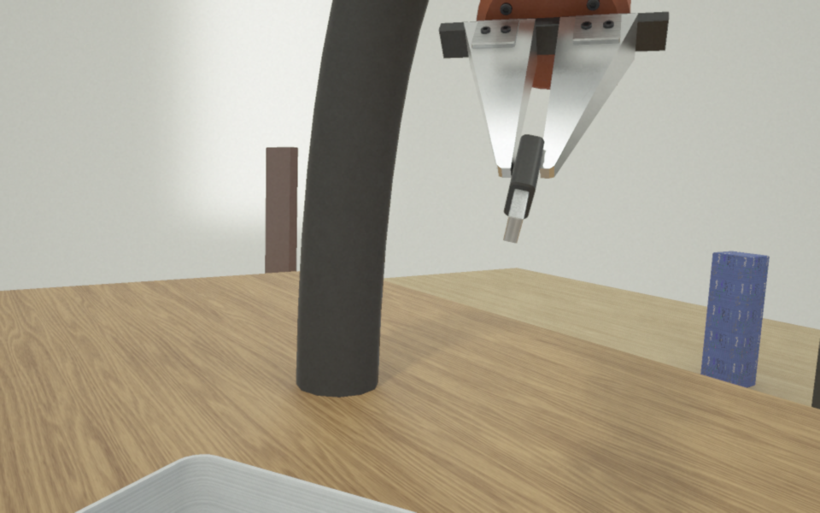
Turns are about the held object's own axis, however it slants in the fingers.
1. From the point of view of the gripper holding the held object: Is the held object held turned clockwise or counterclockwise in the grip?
Counterclockwise

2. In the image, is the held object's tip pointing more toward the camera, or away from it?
Toward

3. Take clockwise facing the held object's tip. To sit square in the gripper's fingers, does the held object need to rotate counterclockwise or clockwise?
Counterclockwise
